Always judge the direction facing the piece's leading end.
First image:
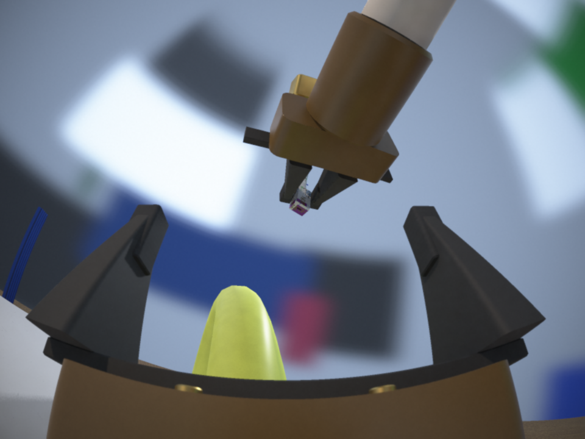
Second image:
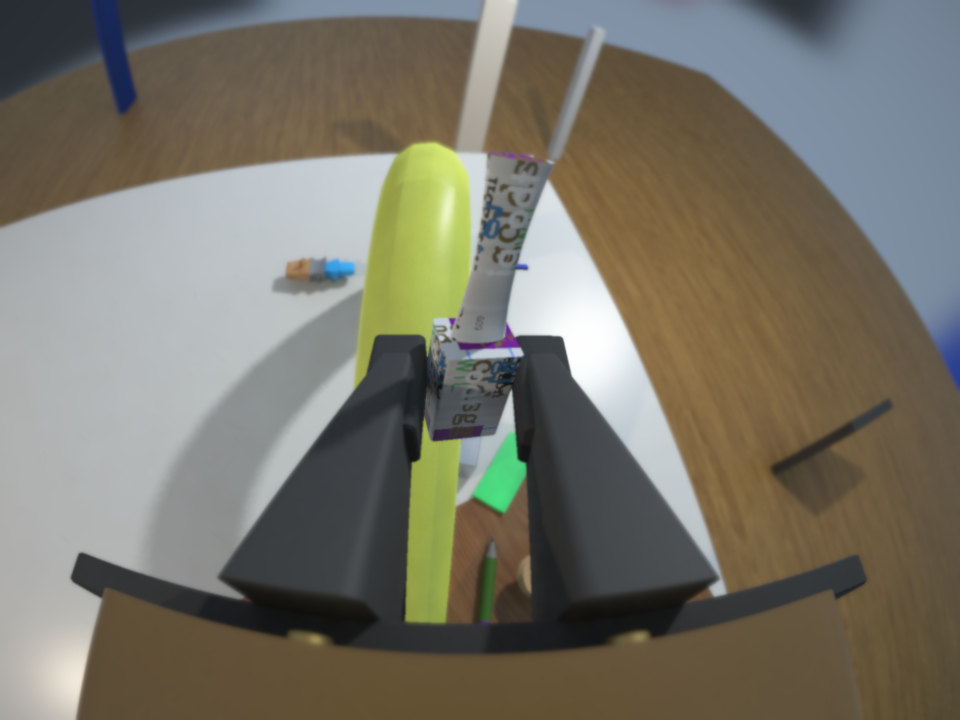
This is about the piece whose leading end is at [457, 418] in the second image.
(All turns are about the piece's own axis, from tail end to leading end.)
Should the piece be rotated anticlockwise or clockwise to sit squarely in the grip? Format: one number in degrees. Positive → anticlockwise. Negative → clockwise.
15.5
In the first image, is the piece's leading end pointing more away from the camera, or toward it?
toward
